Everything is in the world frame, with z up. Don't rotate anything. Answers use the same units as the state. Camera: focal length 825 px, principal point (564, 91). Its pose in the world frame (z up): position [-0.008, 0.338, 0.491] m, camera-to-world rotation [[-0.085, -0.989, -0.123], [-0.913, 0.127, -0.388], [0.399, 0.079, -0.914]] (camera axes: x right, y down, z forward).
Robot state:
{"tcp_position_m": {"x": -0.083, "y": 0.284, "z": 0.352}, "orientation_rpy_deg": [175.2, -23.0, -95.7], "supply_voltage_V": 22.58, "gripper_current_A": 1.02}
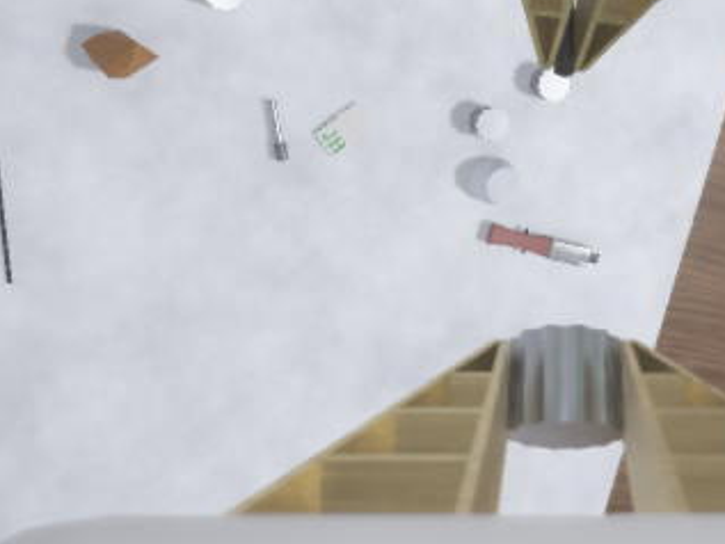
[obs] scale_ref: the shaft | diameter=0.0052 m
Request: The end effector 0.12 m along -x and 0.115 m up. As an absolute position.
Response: {"x": -0.203, "y": 0.284, "z": 0.467}

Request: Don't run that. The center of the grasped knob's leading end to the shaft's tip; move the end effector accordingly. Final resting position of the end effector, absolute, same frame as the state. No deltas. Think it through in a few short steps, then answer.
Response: Now at {"x": -0.083, "y": 0.284, "z": 0.352}
Move by {"x": 0.049, "y": -0.022, "z": -0.040}
x: -0.083 + 0.049 = -0.034
y: 0.284 - 0.022 = 0.262
z: 0.352 - 0.040 = 0.312
=> {"x": -0.034, "y": 0.262, "z": 0.312}
